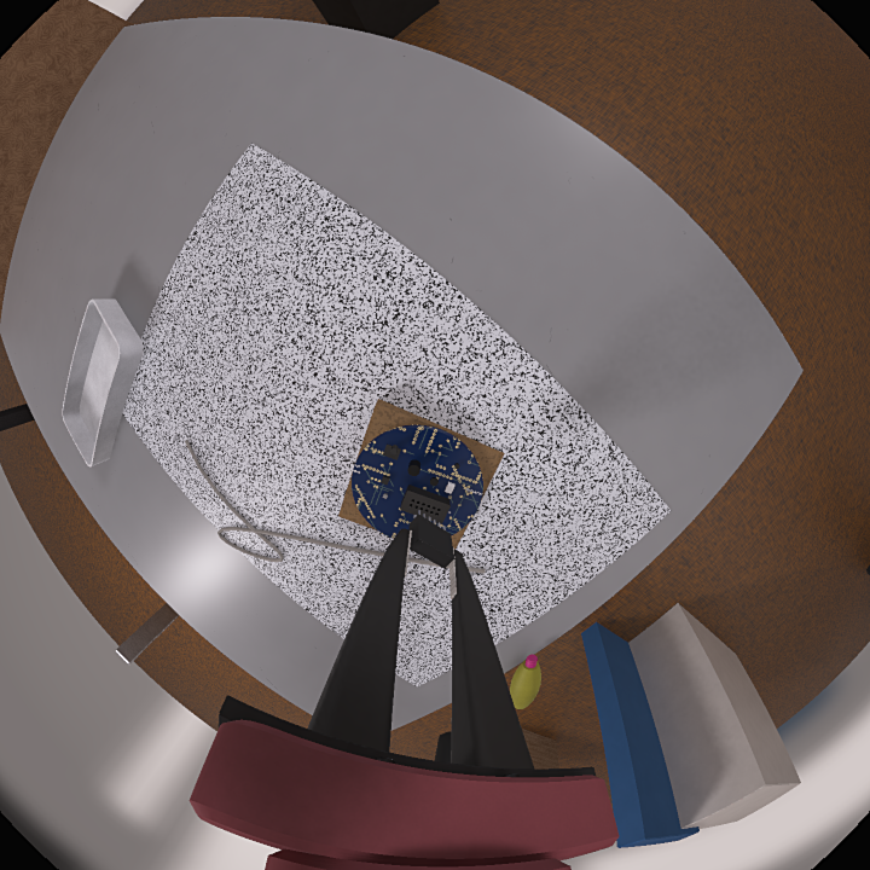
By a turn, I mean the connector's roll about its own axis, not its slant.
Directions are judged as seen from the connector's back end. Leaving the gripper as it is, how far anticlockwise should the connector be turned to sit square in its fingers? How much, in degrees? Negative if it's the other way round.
11
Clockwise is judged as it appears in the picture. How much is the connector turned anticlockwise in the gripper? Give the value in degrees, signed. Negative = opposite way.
-11
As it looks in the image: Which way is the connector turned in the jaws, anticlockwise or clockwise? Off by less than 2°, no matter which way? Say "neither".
Clockwise
